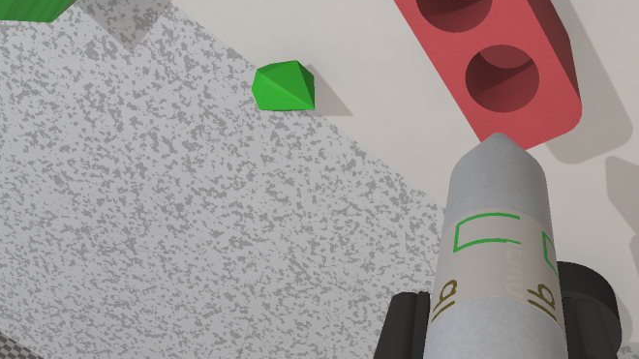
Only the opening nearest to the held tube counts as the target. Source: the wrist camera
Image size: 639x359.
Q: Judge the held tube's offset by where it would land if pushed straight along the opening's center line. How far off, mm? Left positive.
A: -1 mm

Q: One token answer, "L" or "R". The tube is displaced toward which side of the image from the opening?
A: R

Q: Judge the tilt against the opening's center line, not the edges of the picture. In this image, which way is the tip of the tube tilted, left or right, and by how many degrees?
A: Left, 3 degrees

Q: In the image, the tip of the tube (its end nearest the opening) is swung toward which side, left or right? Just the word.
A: left

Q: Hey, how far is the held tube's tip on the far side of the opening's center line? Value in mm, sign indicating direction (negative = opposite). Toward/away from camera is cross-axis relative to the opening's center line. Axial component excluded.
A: 1

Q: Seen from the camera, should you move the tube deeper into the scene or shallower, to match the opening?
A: Shallower
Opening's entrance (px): [501, 79]
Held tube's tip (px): [498, 141]
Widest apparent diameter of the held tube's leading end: 21 px
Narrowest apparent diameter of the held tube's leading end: 18 px
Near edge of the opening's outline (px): [505, 44]
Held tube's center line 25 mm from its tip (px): [497, 200]
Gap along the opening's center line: 38 mm
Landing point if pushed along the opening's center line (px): [505, 82]
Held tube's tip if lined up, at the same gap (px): [494, 137]
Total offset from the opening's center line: 1 mm
